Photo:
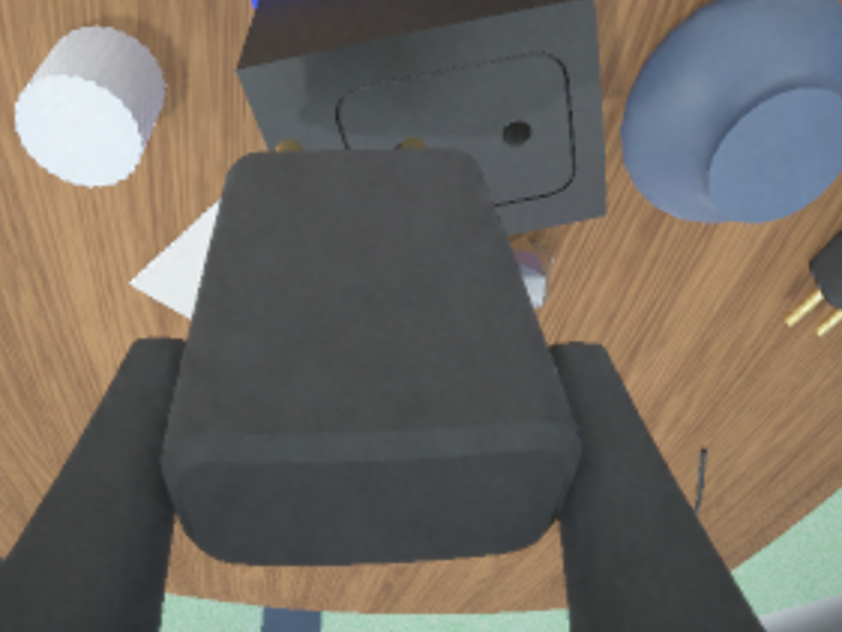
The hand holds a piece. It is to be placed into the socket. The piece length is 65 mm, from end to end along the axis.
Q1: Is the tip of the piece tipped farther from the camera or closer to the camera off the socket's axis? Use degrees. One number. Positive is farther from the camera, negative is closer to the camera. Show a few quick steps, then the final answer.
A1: Tip at [351, 149]
50 mm back along its center line: [366, 392]
If it were straight, that would be at [337, 442]
The difference has a component of 43.1 px closer to the camera
At about 4.95 px/mm, that's 43.1 / 4.95 = 8.7 mm
Its rear end leans asin(8.7 / 50) = 10° that way, so its tip points farther from the camera
Final answer: 10
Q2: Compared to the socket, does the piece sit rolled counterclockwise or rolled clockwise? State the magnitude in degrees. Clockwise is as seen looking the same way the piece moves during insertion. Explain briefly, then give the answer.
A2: Across its tip, its midline runs from [276, 150] to [425, 147]
Matched to the socket, that would run from [279, 166] to [424, 131]
So it's rolled about 14° clockwise
Final answer: Clockwise, 14 deg
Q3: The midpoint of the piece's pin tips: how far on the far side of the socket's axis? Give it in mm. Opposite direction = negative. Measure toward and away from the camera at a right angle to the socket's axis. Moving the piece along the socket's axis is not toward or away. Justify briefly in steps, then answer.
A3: Tip at [351, 149], socket at [461, 145]
Gap along the axis ≈ 7.3 mm
Pushed straight in, it lands at [352, 122]
Its miss has a component of 30.2 px closer to the camera
Scale that way ≈ 4.84 px/mm
Offset = 30.2 / 4.84 = 6.2 mm
Final answer: -6.2
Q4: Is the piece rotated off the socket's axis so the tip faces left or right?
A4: Left
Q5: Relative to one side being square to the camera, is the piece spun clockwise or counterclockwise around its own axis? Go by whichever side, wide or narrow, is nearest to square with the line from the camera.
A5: Clockwise
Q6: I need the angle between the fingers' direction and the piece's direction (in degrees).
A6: 11 deg
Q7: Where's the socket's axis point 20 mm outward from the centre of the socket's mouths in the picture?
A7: [474, 229]
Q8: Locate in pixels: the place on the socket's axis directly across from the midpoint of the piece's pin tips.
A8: [466, 173]
